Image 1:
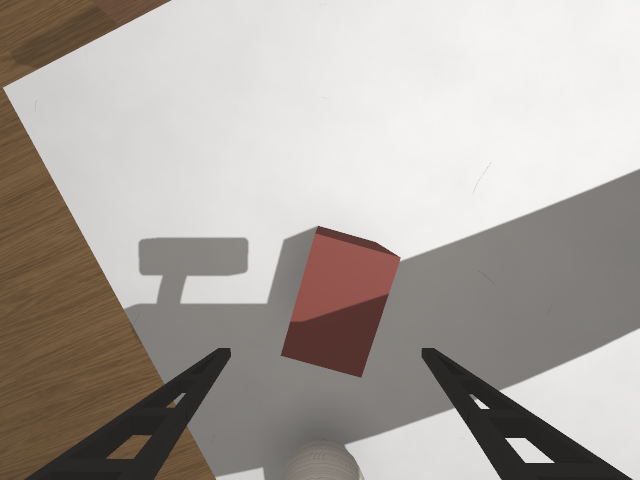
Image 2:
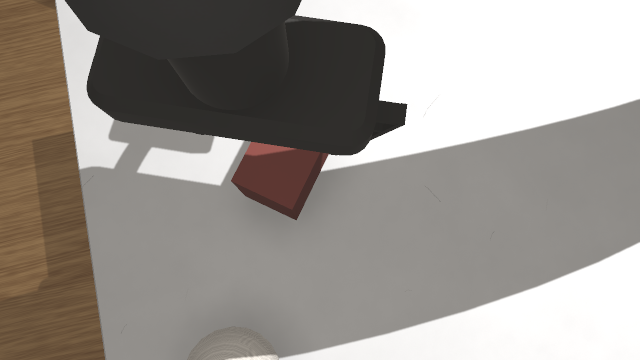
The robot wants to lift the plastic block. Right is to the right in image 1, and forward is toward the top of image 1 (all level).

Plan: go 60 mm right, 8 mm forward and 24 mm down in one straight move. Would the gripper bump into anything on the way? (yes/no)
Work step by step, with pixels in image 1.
Path of the gripper's tip: (325, 352) to (436, 313)
Height above the table: 104 mm to 80 mm
Nothing is in the way.
Answer: no
